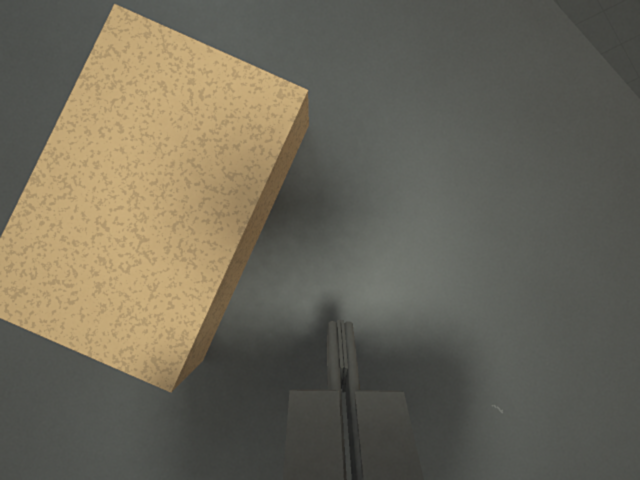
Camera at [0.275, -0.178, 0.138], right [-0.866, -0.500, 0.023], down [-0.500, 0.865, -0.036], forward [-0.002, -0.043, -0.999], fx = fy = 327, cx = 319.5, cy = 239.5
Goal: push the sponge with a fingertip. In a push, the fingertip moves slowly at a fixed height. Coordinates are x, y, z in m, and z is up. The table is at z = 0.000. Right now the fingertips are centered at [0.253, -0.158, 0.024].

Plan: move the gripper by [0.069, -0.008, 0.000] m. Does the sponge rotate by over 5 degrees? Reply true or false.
false

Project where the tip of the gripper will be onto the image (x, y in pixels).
[178, 214]

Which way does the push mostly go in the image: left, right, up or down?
left
